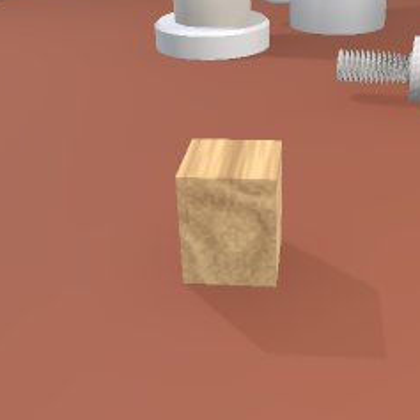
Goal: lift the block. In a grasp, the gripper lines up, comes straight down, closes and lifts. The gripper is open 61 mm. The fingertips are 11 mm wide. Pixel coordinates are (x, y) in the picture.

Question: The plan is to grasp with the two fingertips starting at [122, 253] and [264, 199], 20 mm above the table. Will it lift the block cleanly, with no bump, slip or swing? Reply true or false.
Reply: false
